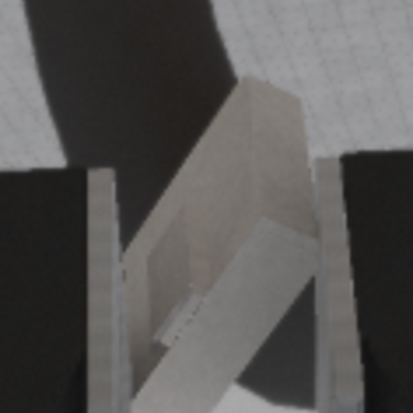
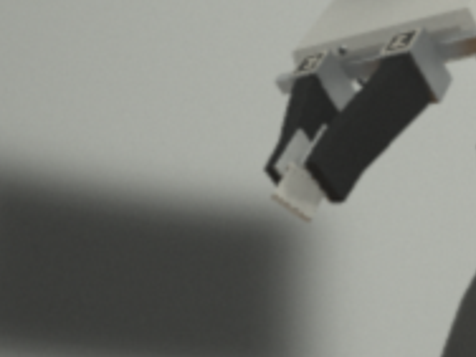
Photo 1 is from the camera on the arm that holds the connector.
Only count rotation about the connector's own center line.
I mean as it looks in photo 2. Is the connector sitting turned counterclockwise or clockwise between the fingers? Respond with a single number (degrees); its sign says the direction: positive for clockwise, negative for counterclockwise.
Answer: -32

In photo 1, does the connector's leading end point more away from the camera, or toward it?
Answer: Away
